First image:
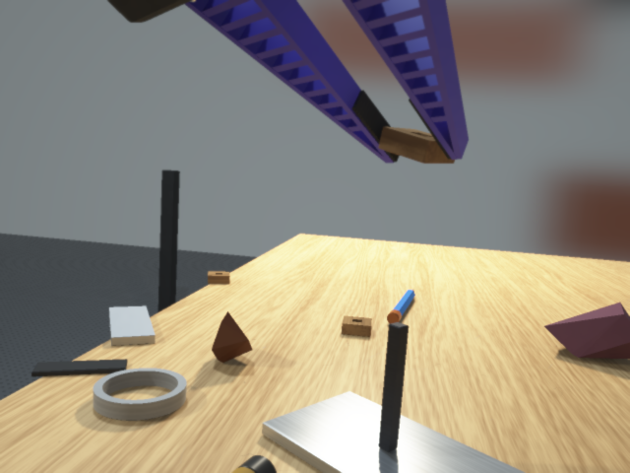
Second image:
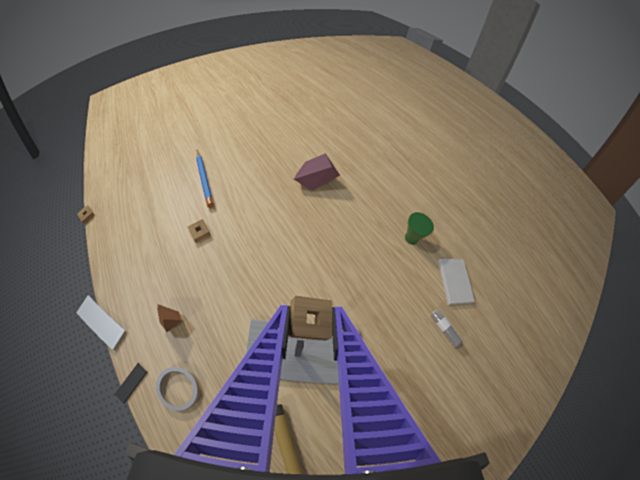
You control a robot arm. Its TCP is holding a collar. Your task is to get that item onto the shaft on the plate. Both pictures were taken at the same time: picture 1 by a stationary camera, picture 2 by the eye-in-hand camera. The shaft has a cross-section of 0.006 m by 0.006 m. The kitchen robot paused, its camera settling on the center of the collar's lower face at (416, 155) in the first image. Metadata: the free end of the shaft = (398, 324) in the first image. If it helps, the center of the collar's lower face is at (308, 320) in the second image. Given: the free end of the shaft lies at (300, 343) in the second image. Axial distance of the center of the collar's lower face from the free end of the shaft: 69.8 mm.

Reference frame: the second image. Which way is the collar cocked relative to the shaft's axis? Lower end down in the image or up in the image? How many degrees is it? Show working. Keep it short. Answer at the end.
Lower end at (308, 320)
10 mm back along its center line: (314, 316)
If it were straight, that would be at (310, 315)
The difference has a component of 1.0 px down in the image
At about 1.72 px/mm, that's 1.0 / 1.72 = 0.6 mm
Its top leans asin(0.6 / 10) = 3° that way, so its lower end points up in the image
Answer: 3° up
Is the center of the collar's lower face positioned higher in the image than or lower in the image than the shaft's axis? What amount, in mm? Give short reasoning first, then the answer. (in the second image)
Lower end at (308, 320), shaft at (300, 343)
Gap along the axis ≈ 69.8 mm
Pushed straight on, it lands at (301, 343)
Its miss has a component of 0.4 px up in the image
Scale that way ≈ 1.18 px/mm
Offset = 0.4 / 1.18 = 0.3 mm
Answer: 0.3 mm higher
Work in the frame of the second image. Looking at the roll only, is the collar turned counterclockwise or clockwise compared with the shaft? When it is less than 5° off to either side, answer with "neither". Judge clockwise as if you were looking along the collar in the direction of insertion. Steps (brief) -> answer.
Across its lower end, its midline runs from (307, 339) to (309, 301)
Matched to the shaft, that would run from (307, 339) to (310, 301)
So it's rolled about 2° counterclockwise
Answer: neither
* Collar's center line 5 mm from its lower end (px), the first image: (419, 143)
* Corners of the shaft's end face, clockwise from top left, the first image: (390, 323), (397, 322), (407, 325), (400, 327)
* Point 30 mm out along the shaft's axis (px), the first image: (405, 253)
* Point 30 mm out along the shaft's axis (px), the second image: (302, 335)
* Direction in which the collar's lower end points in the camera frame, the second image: [-0.34, 0.47, 0.82]
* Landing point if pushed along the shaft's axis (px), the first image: (400, 324)
